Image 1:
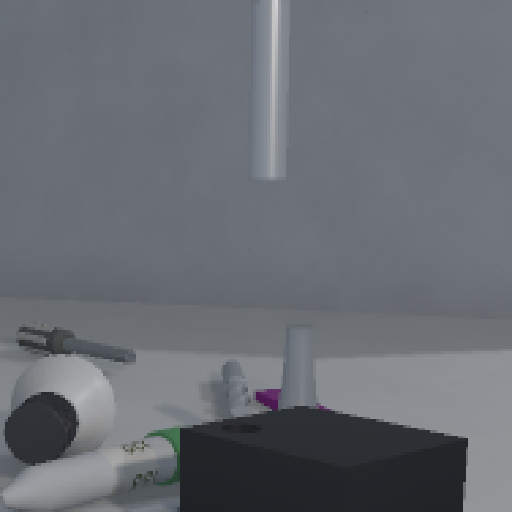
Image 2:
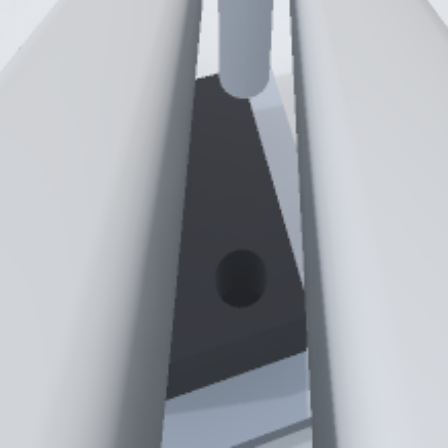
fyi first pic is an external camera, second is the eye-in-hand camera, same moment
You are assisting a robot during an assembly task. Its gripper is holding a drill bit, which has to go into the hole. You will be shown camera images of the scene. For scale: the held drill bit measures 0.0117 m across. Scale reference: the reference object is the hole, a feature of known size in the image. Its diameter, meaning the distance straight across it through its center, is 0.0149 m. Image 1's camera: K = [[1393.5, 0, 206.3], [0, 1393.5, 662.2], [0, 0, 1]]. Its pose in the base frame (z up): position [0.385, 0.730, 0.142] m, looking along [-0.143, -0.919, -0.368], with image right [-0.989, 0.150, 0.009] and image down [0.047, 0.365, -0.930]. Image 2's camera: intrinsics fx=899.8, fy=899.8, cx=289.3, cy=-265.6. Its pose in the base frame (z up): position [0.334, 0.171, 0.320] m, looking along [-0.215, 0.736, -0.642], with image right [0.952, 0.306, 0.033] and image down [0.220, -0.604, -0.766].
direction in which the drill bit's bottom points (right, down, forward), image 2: [-0.04, 0.77, 0.64]
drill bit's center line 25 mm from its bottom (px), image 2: (245, 16)
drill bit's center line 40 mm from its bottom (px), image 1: (269, 41)
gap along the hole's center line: 81 mm

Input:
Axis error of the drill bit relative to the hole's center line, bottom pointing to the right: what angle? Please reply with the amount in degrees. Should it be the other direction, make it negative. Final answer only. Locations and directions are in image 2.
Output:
-1
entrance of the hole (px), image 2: (241, 277)
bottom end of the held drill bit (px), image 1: (267, 181)
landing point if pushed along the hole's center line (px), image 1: (261, 437)
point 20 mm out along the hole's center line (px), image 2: (241, 249)

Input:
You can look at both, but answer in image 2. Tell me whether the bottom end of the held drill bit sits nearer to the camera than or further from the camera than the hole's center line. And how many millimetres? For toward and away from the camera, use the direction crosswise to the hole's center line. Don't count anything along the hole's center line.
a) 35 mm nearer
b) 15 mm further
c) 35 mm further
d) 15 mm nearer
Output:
b

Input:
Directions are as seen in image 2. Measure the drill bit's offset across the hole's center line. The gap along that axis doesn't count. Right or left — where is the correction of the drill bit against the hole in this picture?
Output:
Left
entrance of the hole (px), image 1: (241, 428)
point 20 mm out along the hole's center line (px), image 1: (242, 369)
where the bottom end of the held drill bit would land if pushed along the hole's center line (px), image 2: (244, 222)
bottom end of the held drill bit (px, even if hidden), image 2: (244, 77)

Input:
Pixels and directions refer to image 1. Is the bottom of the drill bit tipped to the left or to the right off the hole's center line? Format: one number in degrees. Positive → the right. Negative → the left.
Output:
0
